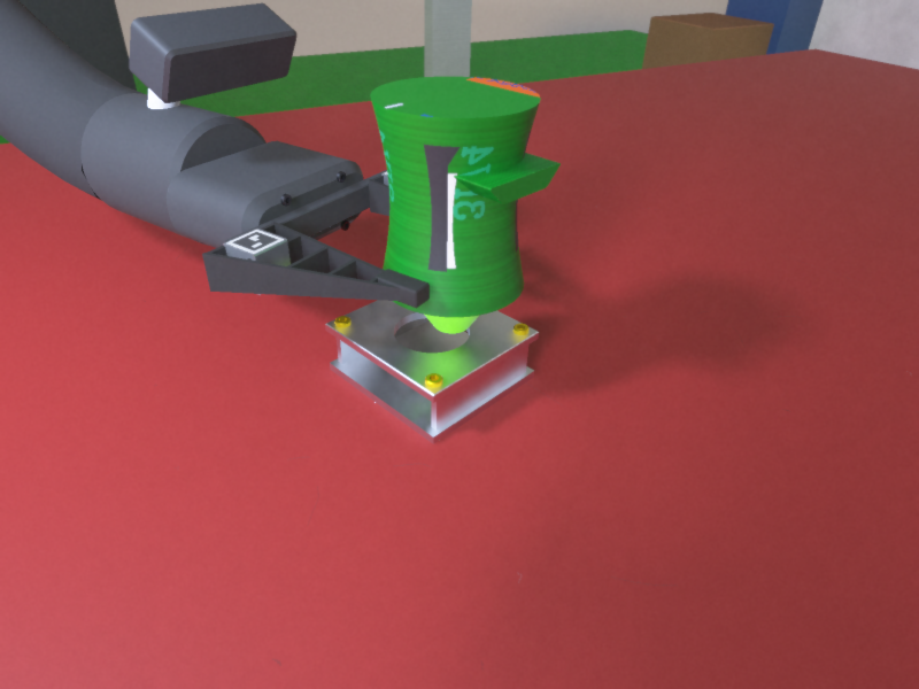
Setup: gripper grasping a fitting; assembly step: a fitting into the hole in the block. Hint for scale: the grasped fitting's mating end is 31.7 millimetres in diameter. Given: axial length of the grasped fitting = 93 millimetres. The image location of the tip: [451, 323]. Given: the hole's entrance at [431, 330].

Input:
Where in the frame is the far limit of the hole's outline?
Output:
[432, 310]
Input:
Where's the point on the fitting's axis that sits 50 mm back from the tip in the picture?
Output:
[453, 212]
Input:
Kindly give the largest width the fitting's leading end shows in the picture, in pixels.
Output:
36 px
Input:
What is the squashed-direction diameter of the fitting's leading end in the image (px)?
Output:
19 px
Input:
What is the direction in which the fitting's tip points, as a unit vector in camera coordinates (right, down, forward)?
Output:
[-0.02, 0.83, 0.56]
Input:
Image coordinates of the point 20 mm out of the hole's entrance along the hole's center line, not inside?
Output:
[432, 290]
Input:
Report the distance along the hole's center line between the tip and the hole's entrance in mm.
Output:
4.2 mm
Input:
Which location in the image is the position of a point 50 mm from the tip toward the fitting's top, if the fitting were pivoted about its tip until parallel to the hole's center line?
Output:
[454, 212]
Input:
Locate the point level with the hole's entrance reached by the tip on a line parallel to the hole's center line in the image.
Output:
[451, 332]
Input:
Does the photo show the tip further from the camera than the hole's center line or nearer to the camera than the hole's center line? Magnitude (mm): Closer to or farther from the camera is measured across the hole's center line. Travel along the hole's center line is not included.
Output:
nearer, 0.6 mm
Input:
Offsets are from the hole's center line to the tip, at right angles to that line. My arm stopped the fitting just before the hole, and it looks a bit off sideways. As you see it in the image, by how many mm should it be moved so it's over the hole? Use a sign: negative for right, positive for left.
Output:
+8.4 mm
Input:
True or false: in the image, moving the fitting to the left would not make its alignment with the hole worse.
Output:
True
